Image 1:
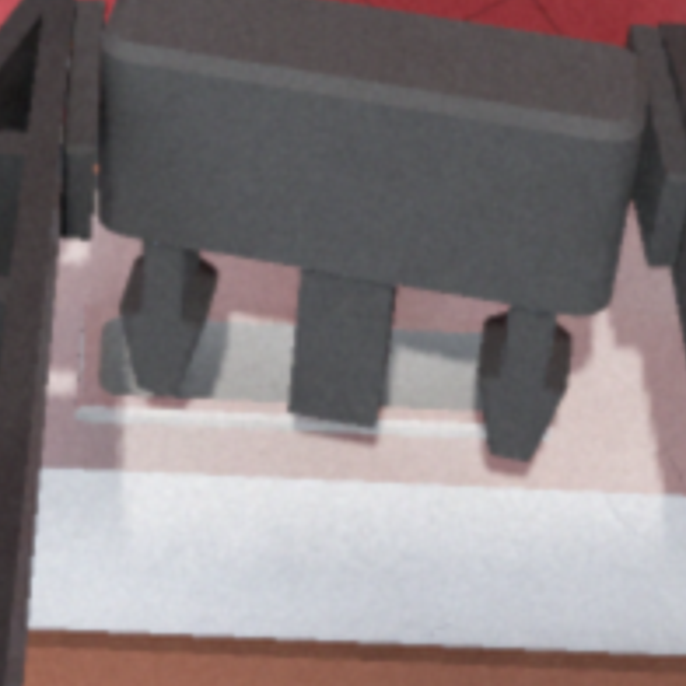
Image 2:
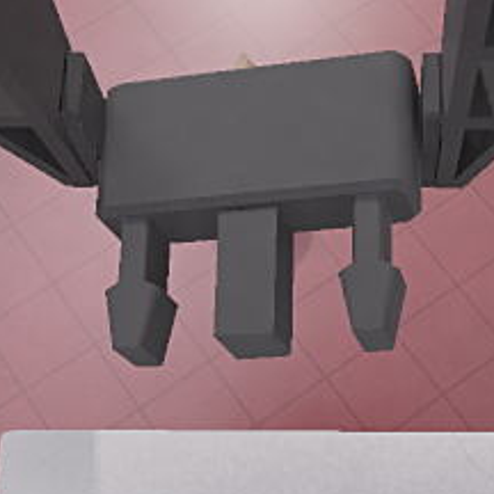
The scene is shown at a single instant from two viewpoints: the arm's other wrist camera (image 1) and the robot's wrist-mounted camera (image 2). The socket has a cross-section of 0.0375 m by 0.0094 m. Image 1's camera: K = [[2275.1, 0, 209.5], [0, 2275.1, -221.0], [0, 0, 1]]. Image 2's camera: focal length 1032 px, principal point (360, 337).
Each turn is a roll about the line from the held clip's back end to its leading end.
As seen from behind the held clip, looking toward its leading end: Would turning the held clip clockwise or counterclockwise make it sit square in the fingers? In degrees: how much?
11° counterclockwise
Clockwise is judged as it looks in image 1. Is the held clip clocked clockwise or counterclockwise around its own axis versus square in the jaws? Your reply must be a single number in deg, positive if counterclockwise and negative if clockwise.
-11
